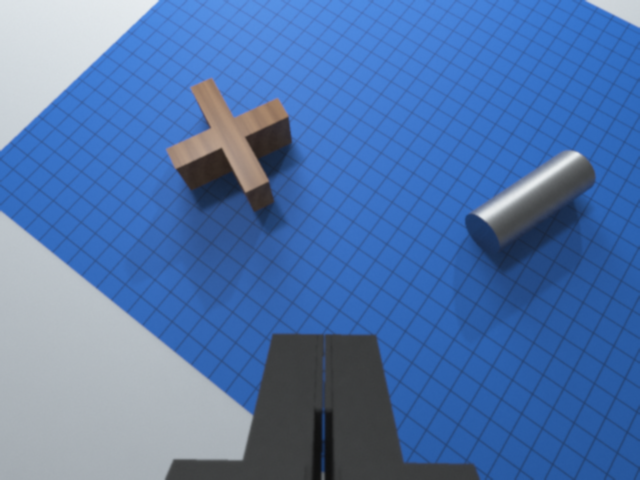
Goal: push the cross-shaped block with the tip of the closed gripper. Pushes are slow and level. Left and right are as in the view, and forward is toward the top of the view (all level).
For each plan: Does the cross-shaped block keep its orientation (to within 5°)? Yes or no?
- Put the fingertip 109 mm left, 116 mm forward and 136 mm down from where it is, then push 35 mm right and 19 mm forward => Yes
